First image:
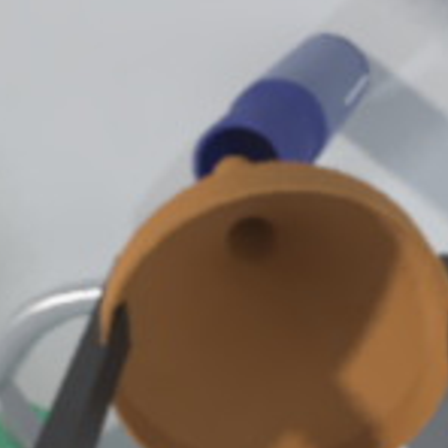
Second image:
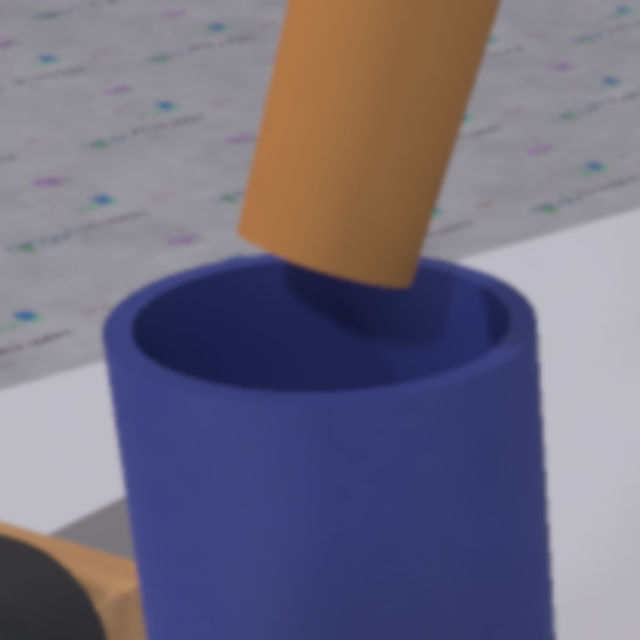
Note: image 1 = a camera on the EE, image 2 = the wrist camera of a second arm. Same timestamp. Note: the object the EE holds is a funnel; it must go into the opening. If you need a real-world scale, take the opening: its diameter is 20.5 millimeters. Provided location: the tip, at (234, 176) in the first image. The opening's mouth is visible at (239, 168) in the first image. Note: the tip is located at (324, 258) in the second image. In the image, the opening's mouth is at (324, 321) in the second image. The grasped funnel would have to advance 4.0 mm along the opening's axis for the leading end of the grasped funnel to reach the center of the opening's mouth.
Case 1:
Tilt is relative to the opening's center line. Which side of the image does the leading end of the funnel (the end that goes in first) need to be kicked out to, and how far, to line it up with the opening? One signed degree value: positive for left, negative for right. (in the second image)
-20°
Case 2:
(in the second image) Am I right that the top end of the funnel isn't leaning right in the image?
No
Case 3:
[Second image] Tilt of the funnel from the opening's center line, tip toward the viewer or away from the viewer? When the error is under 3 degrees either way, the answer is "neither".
toward
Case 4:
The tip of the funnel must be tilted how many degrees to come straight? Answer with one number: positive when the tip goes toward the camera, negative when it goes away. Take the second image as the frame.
-11°
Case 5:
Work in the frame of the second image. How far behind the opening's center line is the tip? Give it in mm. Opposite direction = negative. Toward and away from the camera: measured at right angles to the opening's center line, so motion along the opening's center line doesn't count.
-0.6
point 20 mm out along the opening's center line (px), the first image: (213, 196)
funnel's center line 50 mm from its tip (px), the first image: (260, 272)
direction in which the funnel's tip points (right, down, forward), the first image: [-0.19, -0.32, 0.93]
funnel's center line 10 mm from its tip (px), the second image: (371, 85)
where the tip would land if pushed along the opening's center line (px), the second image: (331, 325)
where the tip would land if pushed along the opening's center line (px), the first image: (239, 171)
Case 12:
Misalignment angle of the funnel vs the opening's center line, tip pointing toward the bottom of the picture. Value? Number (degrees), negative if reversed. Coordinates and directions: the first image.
-3
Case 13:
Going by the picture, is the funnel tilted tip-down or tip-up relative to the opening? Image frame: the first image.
tip-up
